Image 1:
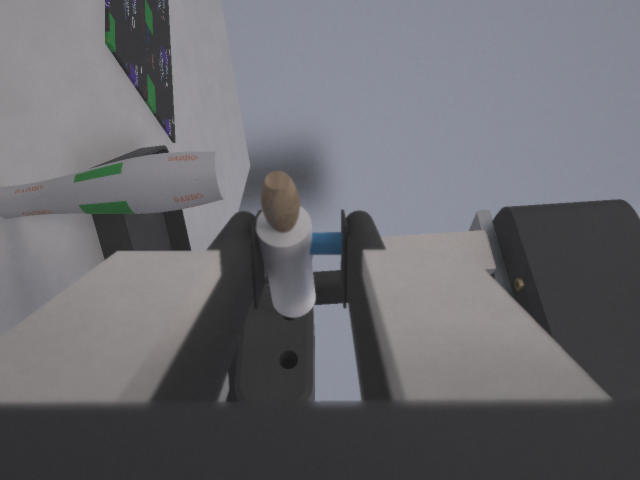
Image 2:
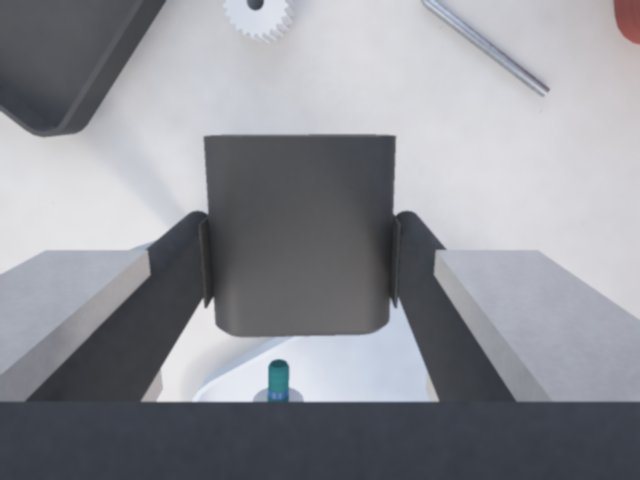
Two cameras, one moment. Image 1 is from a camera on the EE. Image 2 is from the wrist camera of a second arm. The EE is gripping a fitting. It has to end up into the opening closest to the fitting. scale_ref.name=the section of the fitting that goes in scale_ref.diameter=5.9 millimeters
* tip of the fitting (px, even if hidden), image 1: (296, 312)
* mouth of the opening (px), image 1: (290, 311)
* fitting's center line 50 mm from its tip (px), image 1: (284, 230)
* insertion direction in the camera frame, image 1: [0.00, 0.53, 0.85]
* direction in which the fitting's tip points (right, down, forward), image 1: [0.01, 0.56, 0.83]
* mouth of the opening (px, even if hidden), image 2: (263, 326)
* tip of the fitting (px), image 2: (278, 363)
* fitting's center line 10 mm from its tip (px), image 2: (278, 395)
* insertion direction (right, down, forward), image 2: [0.00, -0.97, -0.24]
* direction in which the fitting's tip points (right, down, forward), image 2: [0.03, -0.97, -0.25]
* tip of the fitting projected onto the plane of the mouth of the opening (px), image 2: (277, 330)
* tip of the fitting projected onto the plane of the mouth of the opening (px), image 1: (297, 322)

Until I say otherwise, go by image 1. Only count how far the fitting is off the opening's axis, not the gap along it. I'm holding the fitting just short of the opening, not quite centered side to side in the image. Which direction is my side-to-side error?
Rightward.

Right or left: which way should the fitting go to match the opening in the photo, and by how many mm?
Left, 2 mm

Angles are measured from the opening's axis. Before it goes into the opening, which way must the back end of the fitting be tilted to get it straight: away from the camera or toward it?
The back end must be tilted 2° toward the camera.

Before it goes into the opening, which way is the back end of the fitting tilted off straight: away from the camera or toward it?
The back end is tilted 2° away from the camera.

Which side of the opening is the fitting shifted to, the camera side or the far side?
The camera side, 5 mm.

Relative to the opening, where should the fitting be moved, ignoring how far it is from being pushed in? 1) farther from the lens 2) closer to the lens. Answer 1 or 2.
1

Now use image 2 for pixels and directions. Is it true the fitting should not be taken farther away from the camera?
No
